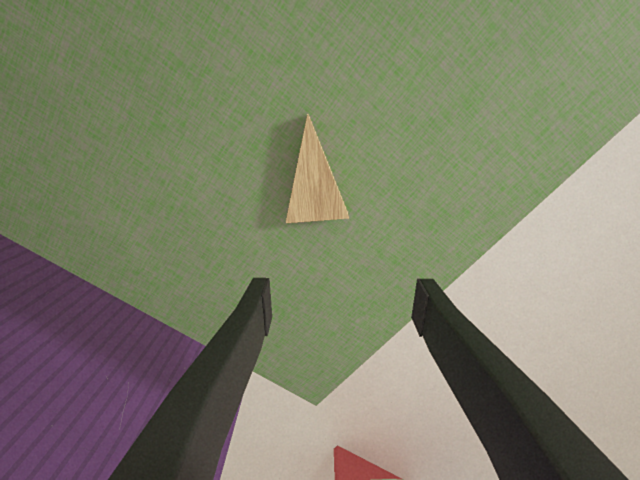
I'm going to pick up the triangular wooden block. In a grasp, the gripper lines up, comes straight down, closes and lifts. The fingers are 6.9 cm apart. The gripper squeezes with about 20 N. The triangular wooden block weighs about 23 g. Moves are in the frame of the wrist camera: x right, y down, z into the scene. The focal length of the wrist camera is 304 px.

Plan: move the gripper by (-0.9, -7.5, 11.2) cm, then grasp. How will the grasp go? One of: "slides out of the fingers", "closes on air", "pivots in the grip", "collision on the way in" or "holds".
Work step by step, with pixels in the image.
Open fingertips: (281, 185) and (362, 185)
Their height above the table: 0.7 cm
Way in: clear.
The fingers overlap it by 0.9 cm from their tips.
Width at the pads: 4.3 cm
Once gripped, the pads press on it about 20° from head-on.
Weight: about 23 g
Center of mass: (314, 186), 0.1 cm horizontally from the middle of where it's gripped
The pads can hold that.
Answer: holds

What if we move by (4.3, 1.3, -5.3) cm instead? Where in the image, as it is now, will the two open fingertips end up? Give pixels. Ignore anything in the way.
(383, 372) and (606, 374)

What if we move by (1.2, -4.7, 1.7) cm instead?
(298, 204) and (426, 205)

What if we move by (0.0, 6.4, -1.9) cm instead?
(264, 457) and (427, 458)

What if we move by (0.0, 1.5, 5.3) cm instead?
(283, 305) and (389, 306)
